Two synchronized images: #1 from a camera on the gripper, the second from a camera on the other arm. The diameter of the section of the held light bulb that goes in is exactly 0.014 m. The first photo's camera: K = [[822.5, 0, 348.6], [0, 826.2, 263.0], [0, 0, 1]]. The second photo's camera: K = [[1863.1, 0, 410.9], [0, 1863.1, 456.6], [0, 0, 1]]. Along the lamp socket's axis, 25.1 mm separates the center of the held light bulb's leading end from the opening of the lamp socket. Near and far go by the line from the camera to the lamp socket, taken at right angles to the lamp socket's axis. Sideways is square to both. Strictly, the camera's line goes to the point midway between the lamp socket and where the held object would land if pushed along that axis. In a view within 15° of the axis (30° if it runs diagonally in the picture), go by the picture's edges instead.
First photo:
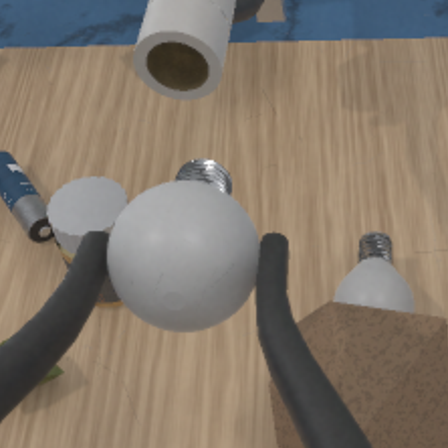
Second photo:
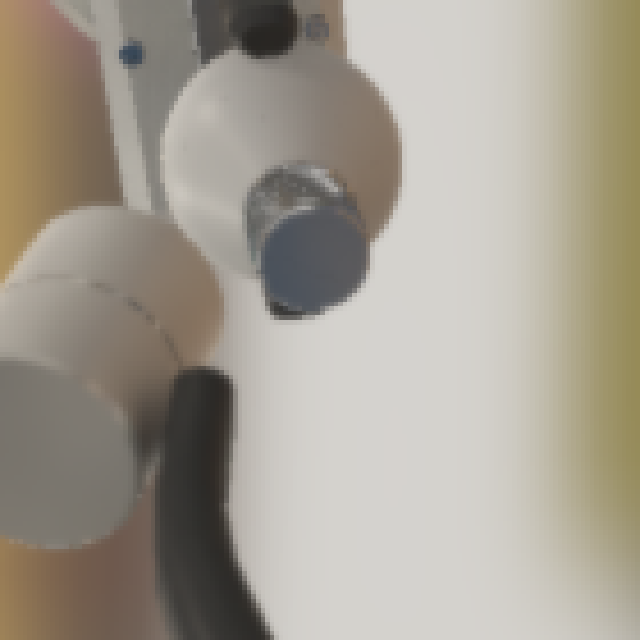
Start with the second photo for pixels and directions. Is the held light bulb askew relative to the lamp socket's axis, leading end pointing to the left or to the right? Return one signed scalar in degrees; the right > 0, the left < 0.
15

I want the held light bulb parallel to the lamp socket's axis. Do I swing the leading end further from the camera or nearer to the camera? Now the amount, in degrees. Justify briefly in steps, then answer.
Leading end at (314, 260)
30 mm back along its center line: (284, 169)
If it were straight, that would be at (364, 151)
The difference has a component of 47.1 px further from the camera
At about 6.9 px/mm, that's 47.1 / 6.9 = 6.8 mm
Its back end leans asin(6.8 / 30) = 13° that way, so its leading end points nearer to the camera
=> Further, 13 deg
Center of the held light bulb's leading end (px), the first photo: (204, 182)
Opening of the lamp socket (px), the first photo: (177, 67)
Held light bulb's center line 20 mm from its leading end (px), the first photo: (193, 226)
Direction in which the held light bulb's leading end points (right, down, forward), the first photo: [-0.02, -0.56, 0.83]
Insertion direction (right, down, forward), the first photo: [0.04, -0.81, 0.59]
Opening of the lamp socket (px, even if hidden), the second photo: (123, 300)
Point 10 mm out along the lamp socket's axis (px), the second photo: (151, 255)
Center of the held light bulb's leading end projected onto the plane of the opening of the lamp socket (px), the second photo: (263, 372)
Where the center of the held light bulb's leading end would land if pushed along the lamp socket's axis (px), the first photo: (217, 110)

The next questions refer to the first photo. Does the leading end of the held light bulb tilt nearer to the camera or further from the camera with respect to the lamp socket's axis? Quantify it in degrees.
Further, 20 deg

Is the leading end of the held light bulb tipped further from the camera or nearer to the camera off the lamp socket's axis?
Further
